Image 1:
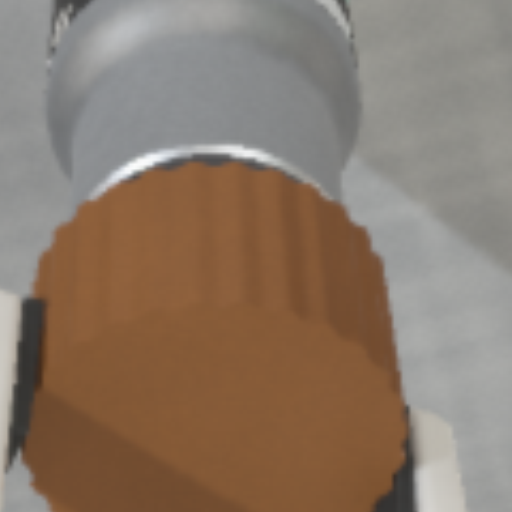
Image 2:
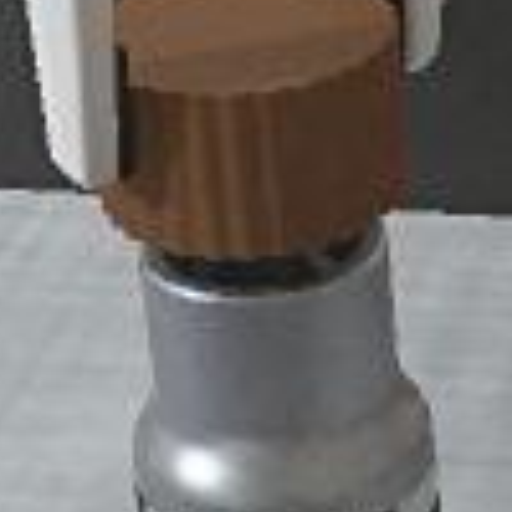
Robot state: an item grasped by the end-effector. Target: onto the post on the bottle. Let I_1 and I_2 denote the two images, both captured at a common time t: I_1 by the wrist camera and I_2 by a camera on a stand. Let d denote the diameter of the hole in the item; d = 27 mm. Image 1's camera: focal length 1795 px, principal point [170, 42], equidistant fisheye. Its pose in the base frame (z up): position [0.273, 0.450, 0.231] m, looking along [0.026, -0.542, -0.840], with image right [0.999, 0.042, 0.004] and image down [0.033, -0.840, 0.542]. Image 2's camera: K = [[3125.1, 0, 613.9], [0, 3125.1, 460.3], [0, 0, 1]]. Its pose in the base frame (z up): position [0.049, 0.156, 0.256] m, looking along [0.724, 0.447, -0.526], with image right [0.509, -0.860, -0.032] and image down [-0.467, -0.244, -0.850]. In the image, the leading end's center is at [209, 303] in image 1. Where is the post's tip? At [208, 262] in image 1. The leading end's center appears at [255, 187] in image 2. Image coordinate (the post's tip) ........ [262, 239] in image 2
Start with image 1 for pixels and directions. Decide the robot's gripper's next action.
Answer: It's lined up and straight, so guide it straight on.
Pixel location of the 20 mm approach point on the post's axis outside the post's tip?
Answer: [213, 413]
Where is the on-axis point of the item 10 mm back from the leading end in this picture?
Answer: [211, 379]
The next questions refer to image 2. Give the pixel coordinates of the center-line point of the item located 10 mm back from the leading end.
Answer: [247, 101]
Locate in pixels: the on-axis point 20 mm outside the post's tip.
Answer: [245, 66]
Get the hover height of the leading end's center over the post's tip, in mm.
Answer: 6.1
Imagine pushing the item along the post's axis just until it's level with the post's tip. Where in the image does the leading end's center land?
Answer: [261, 238]
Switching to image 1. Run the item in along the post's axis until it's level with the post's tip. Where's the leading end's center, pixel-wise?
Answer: [208, 261]
